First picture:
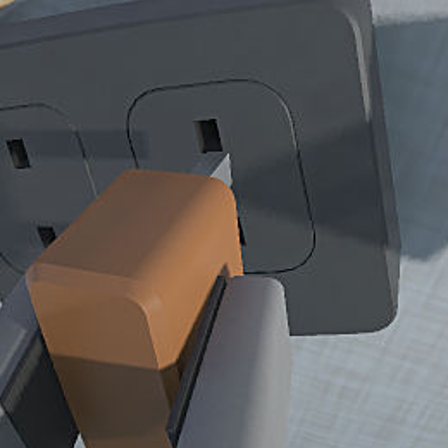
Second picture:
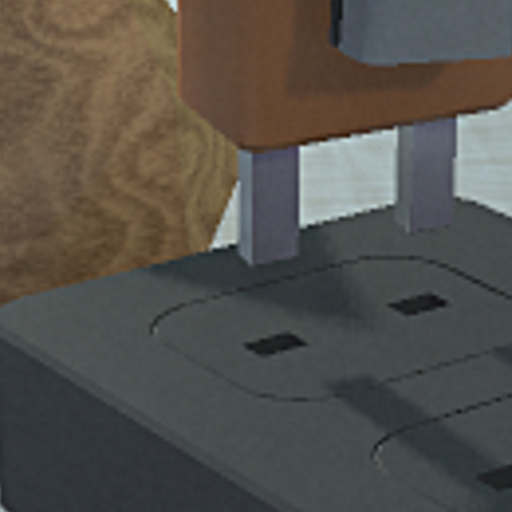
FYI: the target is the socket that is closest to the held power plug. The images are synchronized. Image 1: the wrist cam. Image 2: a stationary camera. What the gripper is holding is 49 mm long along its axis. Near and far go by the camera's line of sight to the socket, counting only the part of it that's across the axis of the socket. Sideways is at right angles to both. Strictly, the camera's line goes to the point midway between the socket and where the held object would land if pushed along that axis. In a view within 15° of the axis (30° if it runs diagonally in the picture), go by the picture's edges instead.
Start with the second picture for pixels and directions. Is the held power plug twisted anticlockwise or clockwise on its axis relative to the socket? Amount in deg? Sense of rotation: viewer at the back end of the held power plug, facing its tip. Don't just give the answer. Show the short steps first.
Across its tip, its midline runs from [244, 262] to [445, 221]
Matched to the socket, that would run from [252, 268] to [437, 215]
So it's rolled about 8° clockwise
Answer: clockwise, 8°

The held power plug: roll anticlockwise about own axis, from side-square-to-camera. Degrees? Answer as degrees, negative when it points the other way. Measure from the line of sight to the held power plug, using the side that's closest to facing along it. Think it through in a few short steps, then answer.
Across its tip, its midline runs from [244, 262] to [445, 221]
Square to the camera, that would run from [232, 238] to [459, 244]
So it's rolled about 28° anticlockwise
Answer: 28

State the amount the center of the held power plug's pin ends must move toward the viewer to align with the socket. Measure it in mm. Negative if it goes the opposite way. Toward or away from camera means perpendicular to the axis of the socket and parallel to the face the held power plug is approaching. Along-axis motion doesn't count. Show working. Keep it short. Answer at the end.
The second picture: tip at [346, 241], socket at [348, 324]
The first picture: tip at [226, 218], socket at [220, 185]
Let g be the gap along the axis, d the offset away from the second picture's camera, and s the offset to the right in the second picture
s ≈ -0.2 mm
In the second picture it looks 10.3 mm out along the axis: 0.92 g + 0.39 d = 10.3
In the first picture it looks 4.1 mm across the axis (right is positive): 1.0 d + 0.06 s = 4.1
Solving: g = 9.5 mm, d = 4.1 mm
Answer: 4.1

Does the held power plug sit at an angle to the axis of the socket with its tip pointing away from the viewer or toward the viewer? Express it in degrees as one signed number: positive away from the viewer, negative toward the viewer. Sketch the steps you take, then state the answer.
If it were straight, the held power plug would be seen about 69° from end-on
It's seen about 64° from end-on
Its back end leans 69 - 64 = 5° toward the viewer, so its tip points away from the viewer
Answer: 5

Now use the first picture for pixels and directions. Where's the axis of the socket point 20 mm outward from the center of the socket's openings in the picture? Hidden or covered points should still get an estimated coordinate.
[190, 239]

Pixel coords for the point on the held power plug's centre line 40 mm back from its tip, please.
[138, 354]

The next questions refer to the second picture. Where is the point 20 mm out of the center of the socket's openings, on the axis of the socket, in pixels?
[348, 174]

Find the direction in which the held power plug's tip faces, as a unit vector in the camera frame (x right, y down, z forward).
[-0.07, 0.90, 0.43]

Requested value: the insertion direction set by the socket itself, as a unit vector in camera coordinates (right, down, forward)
[-0.03, 0.93, 0.36]

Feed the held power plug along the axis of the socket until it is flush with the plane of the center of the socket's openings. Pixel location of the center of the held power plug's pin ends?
[347, 311]

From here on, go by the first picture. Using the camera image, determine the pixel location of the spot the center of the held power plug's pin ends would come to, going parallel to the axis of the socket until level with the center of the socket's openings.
[238, 194]

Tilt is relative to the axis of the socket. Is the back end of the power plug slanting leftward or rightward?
It slants leftward.

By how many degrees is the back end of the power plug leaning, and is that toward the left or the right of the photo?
4°, toward the left.
